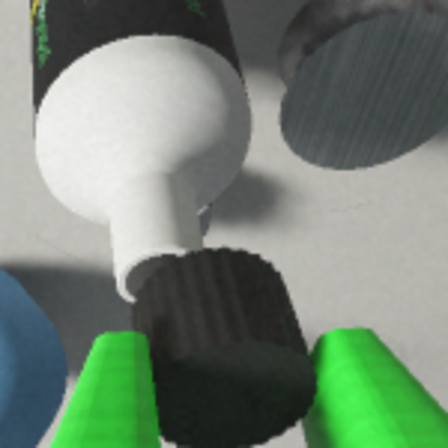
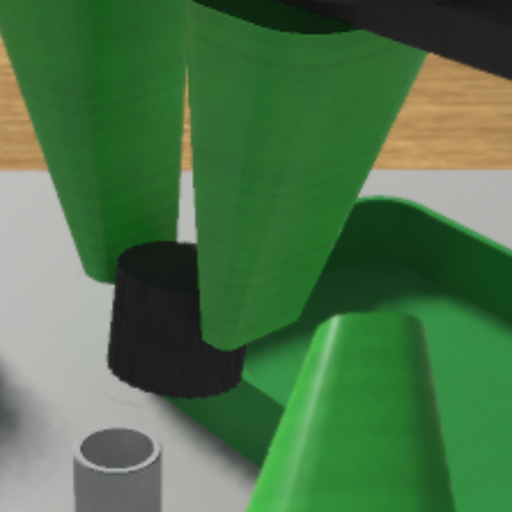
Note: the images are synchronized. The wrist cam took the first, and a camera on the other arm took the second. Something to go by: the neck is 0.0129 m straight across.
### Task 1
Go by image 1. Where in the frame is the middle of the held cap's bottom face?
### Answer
(207,308)
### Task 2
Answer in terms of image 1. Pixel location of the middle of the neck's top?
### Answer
(162,280)
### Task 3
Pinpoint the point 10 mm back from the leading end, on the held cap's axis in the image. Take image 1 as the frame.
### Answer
(221,366)
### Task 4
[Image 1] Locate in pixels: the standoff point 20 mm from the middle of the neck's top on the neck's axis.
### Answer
(179,399)
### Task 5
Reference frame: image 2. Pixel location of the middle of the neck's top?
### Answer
(117,448)
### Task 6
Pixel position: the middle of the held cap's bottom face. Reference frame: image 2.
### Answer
(174,368)
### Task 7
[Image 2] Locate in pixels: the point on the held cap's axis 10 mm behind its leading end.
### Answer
(182,303)
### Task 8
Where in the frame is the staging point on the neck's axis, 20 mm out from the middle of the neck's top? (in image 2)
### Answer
(114,326)
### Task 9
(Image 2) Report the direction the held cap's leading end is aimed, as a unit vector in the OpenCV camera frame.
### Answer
[-0.09, 0.88, 0.46]
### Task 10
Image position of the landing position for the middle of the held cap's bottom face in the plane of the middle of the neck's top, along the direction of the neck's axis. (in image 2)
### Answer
(174,437)
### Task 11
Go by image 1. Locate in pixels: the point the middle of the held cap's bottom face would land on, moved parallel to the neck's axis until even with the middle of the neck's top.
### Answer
(195,239)
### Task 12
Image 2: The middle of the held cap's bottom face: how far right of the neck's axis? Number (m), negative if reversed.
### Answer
0.0082
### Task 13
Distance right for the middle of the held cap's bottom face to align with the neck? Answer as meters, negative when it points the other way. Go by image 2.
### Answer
-0.0082
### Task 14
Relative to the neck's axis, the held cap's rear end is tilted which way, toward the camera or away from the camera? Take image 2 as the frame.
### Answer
Away
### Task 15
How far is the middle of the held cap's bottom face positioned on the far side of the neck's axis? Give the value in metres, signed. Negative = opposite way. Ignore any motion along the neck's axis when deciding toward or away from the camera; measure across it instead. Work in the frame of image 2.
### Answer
0.0026
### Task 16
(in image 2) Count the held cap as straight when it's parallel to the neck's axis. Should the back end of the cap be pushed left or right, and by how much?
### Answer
Left, 7°
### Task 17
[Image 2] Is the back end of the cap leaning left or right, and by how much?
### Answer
Right, 7°
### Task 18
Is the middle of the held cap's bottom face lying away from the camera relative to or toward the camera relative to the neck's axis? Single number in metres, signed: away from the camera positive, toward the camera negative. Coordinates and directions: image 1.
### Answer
-0.0069
